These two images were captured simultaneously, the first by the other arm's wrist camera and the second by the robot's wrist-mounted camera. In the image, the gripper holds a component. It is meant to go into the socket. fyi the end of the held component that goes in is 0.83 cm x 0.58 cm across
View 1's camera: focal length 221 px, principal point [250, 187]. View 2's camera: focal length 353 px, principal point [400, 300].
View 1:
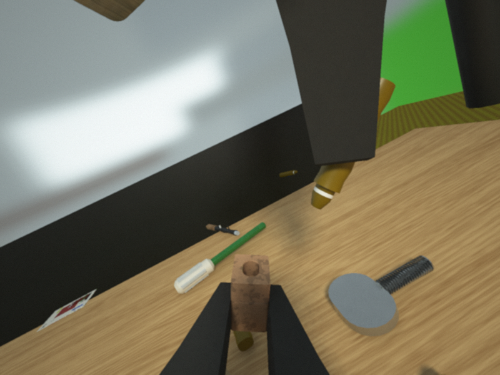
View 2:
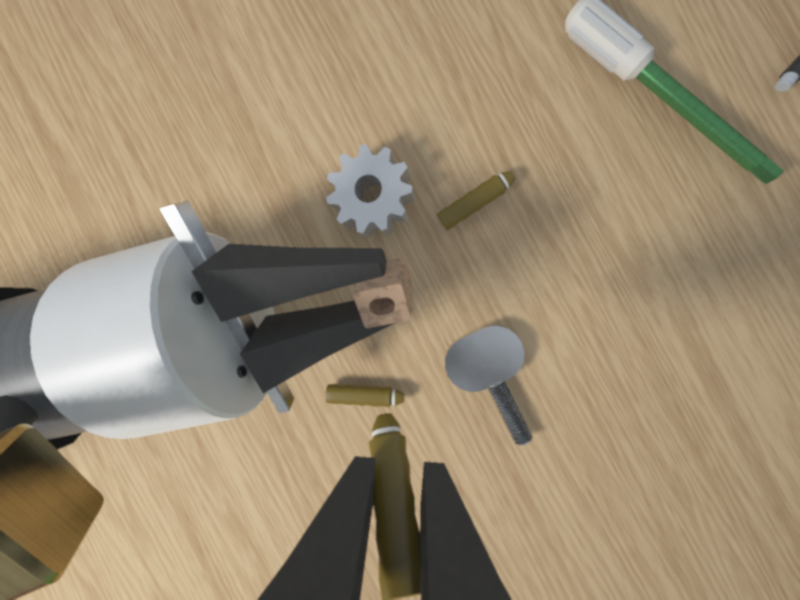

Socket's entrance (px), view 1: [251, 268]
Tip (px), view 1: [315, 206]
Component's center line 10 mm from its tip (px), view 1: [329, 179]
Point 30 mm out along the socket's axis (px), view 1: [253, 196]
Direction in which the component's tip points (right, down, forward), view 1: [-0.39, 0.90, 0.21]
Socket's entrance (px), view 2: [382, 306]
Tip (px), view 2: [384, 415]
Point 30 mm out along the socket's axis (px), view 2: [369, 363]
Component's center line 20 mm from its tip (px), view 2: [392, 489]
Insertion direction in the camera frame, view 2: [0.07, -0.48, 0.87]
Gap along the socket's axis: 28.1 mm
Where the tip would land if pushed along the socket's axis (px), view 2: [392, 356]
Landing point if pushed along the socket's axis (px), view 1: [306, 274]

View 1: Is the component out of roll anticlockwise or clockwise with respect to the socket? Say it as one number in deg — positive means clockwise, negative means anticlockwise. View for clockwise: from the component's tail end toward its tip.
5

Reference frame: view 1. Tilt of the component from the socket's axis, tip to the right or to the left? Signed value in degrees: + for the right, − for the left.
-20

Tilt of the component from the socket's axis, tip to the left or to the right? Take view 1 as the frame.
Left

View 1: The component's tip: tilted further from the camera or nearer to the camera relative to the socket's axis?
Nearer

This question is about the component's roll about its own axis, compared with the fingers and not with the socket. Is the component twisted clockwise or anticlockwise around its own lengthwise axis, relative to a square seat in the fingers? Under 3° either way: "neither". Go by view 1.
Anticlockwise
